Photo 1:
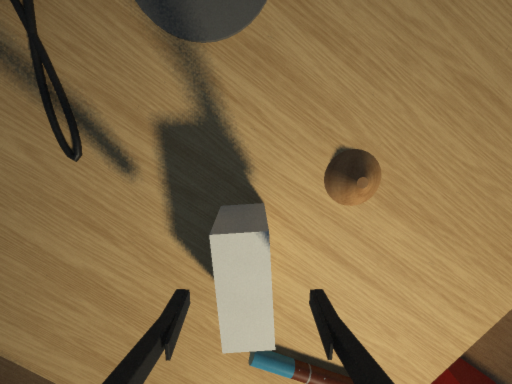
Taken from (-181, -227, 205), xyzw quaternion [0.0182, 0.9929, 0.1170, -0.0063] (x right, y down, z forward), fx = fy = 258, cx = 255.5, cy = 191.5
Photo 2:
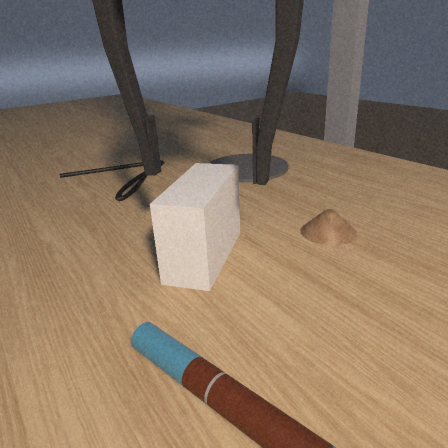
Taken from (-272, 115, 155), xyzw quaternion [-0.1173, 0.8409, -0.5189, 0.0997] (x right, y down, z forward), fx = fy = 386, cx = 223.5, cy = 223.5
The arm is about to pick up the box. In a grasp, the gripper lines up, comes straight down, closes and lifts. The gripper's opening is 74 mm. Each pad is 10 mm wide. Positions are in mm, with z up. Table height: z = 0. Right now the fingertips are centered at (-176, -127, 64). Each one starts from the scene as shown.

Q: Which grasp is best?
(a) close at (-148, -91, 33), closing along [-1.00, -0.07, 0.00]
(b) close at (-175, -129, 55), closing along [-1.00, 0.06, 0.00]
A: (b)
